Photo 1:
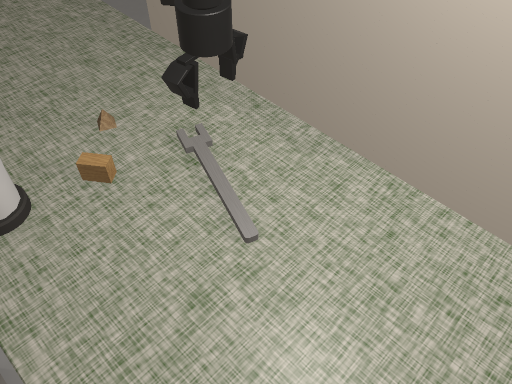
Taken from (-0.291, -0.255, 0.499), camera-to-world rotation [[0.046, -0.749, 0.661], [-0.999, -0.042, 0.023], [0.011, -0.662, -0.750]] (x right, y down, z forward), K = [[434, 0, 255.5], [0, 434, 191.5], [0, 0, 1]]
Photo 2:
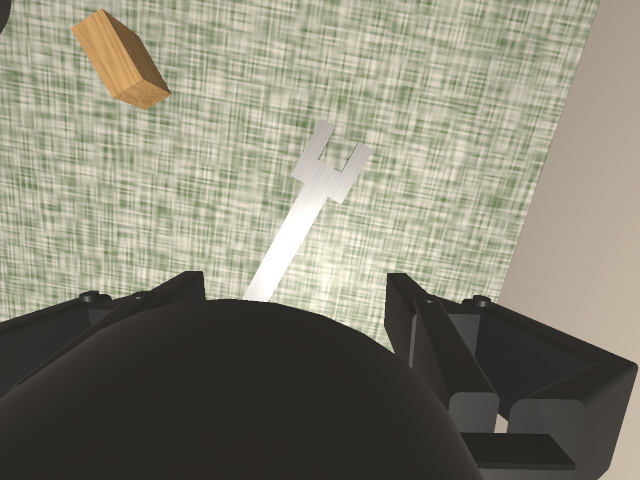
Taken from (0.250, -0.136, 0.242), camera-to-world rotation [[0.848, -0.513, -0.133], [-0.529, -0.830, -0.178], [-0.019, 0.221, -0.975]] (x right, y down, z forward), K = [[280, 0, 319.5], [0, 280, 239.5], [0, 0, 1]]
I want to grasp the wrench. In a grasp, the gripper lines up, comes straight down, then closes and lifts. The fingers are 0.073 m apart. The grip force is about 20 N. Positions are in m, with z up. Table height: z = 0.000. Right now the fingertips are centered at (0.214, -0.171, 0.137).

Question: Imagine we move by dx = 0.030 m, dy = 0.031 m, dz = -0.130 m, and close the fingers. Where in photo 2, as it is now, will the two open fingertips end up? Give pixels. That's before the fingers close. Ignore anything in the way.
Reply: (277, 184) and (365, 184)

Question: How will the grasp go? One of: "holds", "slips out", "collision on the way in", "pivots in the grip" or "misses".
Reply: pivots in the grip
